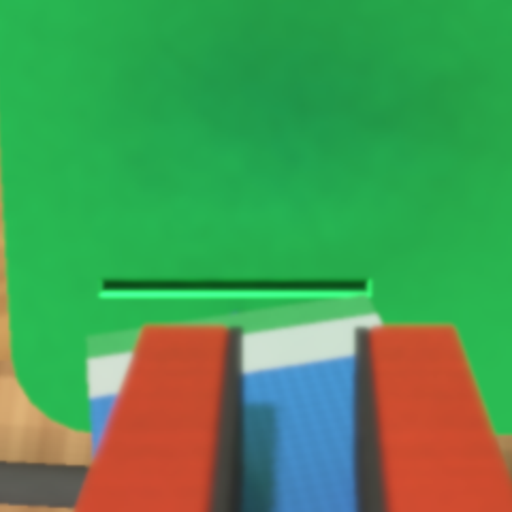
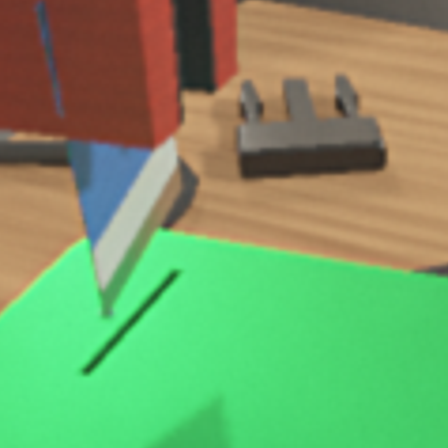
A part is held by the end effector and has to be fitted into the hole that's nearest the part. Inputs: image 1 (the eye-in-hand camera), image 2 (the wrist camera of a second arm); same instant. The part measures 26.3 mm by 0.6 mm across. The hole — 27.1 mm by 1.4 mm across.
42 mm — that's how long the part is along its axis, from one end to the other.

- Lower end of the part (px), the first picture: [229, 317]
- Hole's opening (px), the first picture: [235, 287]
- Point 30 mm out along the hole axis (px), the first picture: [216, 467]
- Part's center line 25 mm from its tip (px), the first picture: [274, 482]
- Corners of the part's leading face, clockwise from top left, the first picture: [92, 335], [360, 294], [361, 299], [93, 341]
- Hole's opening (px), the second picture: [133, 319]
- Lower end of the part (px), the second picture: [144, 249]
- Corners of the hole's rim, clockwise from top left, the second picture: [172, 269], [181, 271], [88, 374], [78, 372]
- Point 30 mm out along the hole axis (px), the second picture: [115, 102]
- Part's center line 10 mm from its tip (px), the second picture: [132, 184]
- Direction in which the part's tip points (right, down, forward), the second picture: [0.23, 0.82, 0.53]
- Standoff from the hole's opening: 10.6 mm
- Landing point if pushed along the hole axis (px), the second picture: [149, 322]
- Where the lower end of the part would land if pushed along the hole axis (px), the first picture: [234, 266]
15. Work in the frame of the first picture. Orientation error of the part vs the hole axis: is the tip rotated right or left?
Left
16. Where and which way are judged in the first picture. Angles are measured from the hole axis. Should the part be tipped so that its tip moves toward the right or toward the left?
Its tip should move toward the right.
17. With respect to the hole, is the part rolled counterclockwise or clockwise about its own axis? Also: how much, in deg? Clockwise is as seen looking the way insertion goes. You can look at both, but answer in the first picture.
Counterclockwise, 4 deg
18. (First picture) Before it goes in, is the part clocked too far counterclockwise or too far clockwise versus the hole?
counterclockwise
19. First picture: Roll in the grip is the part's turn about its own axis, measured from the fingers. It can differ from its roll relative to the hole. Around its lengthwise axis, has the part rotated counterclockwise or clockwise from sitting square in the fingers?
Counterclockwise
